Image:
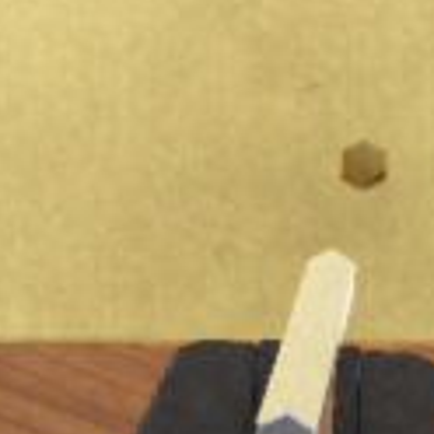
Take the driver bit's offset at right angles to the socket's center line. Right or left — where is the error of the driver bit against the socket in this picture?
Left
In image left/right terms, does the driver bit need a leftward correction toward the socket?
No
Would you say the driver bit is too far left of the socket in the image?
Yes
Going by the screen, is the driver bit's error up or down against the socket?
The error is down on the screen.
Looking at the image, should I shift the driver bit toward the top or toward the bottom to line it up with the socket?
Shift it toward the top of the image.
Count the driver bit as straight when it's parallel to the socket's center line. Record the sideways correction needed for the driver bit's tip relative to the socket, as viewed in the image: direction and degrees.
Left, 2°
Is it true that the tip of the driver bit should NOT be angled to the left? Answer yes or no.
no
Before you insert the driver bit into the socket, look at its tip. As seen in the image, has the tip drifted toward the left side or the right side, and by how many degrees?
The right side, 2 degrees
